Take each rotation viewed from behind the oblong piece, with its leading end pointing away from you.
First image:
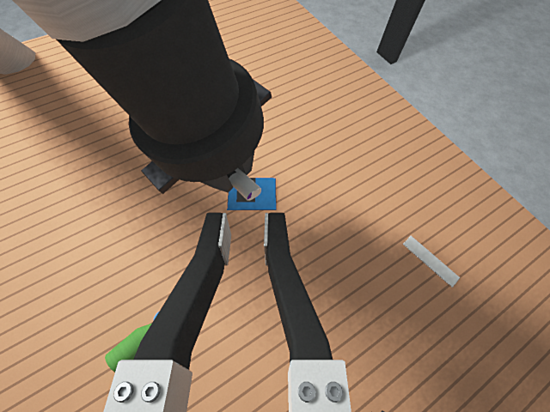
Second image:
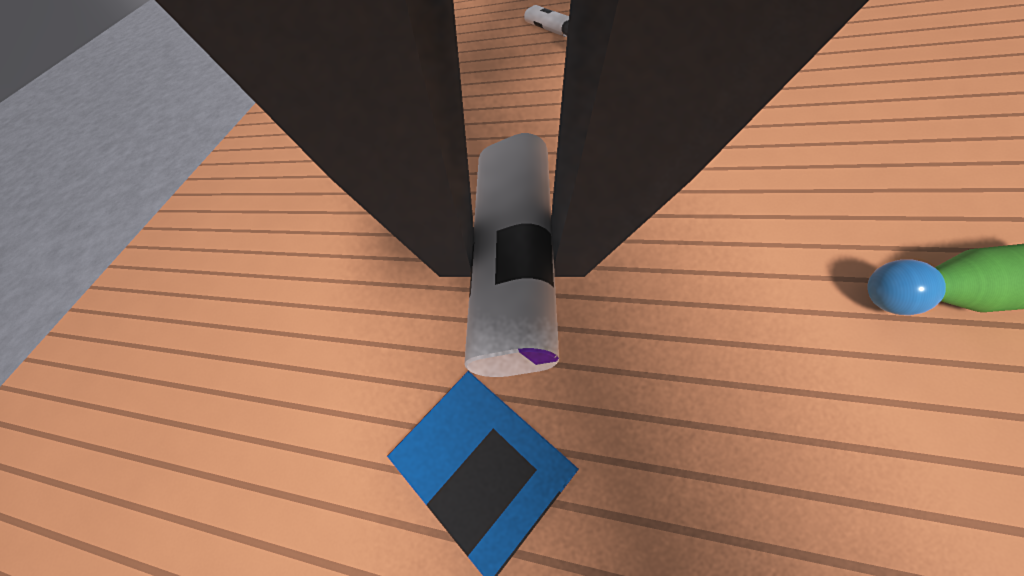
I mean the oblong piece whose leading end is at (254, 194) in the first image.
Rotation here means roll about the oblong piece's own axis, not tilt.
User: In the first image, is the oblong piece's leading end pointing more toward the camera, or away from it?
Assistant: toward

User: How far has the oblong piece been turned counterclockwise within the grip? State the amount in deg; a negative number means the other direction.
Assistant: 27
